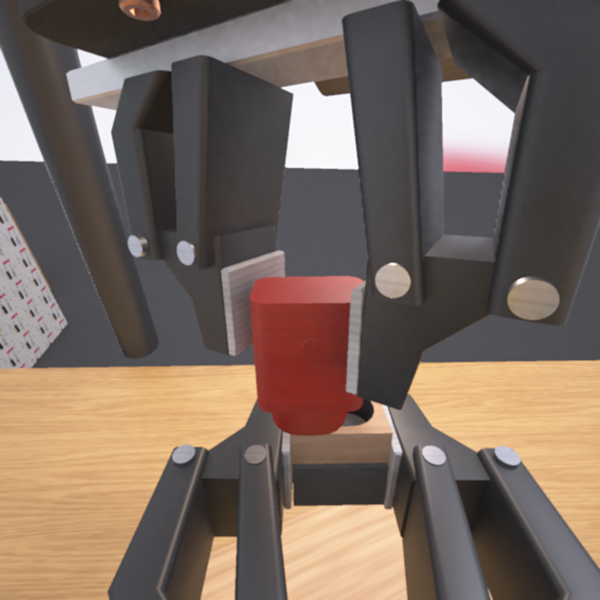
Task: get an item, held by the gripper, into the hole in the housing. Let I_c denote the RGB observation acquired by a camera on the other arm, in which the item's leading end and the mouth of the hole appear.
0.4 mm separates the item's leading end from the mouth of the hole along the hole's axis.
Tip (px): [309, 415]
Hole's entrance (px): [337, 406]
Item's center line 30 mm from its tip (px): [309, 299]
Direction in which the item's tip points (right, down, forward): [0.01, 0.92, 0.38]
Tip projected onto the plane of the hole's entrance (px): [309, 416]

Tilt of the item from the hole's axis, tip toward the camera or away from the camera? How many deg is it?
Away, 2 deg

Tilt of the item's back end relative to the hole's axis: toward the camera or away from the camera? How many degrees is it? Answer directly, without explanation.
Toward, 2 deg

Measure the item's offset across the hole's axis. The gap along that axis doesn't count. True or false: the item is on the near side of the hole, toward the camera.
True

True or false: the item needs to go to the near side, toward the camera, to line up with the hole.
False

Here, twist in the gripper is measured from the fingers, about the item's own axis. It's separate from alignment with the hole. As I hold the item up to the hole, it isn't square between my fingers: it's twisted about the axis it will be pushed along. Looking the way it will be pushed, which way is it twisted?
Counterclockwise

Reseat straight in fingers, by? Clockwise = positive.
+30°

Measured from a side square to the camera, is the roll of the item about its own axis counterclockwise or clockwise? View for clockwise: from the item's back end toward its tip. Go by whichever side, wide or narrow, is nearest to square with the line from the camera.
Counterclockwise

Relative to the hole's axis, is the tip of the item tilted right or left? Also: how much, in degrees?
0 deg

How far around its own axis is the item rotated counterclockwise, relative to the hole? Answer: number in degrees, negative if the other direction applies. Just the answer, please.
0
